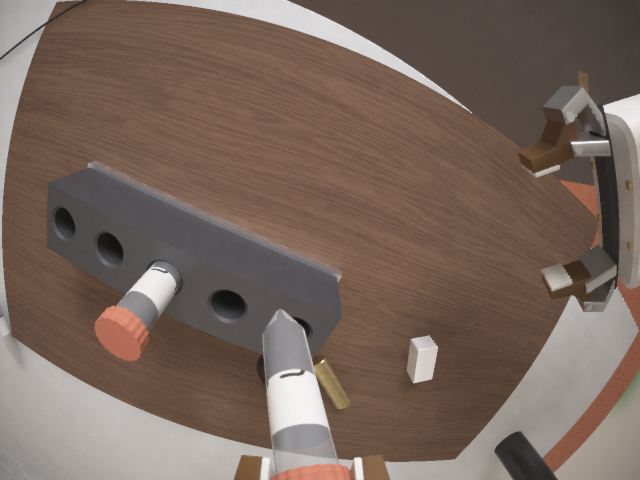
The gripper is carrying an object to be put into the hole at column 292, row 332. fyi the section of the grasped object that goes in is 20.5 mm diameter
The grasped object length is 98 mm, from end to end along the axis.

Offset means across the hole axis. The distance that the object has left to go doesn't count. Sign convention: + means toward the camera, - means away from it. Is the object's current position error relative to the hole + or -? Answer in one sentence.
The error is +.
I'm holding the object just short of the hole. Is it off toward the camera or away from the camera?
It's off toward the camera.
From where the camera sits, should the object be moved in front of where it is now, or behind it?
behind
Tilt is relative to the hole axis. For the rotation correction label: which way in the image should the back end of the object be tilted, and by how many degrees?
Left, 10°
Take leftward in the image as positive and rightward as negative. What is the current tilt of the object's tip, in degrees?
10°
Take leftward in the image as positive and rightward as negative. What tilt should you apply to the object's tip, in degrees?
-10°
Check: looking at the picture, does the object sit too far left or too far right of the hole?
Too far left
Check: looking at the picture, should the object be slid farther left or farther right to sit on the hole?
Farther right
